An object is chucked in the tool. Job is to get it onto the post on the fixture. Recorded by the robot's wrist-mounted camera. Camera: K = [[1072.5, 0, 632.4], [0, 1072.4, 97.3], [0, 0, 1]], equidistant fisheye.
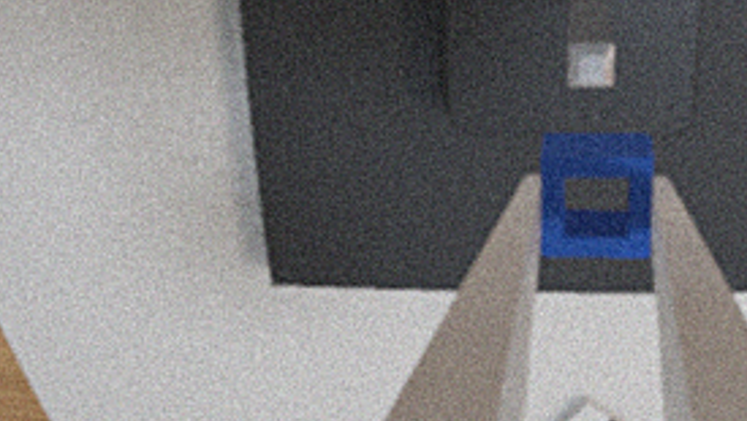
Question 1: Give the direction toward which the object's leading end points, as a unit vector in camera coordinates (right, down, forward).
[-0.03, -0.35, 0.94]

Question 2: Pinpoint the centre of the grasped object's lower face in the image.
(596, 181)

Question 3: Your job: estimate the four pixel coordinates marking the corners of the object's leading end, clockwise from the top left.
(543, 131), (651, 133), (648, 229), (544, 227)

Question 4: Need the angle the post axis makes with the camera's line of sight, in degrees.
21.1°

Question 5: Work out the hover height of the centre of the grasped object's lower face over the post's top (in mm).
43 mm

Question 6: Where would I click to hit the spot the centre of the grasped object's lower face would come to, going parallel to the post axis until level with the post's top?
(590, 78)

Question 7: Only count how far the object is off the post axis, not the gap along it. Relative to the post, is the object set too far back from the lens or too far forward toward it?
Too far back from the lens, 2 mm.

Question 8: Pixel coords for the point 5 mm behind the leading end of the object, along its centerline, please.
(596, 195)

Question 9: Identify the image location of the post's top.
(590, 68)

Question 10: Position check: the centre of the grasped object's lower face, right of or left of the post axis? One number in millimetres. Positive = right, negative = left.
0

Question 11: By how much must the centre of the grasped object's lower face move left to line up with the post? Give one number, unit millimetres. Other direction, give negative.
0
